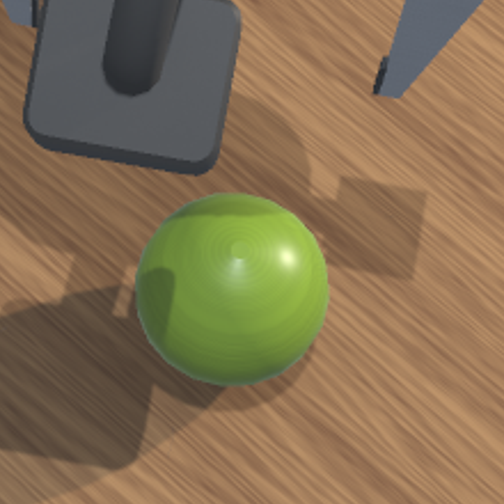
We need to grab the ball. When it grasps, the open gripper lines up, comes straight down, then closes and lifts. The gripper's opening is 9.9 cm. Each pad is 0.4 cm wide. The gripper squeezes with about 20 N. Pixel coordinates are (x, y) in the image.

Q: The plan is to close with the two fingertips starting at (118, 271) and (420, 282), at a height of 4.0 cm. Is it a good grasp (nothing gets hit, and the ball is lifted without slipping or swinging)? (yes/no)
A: yes
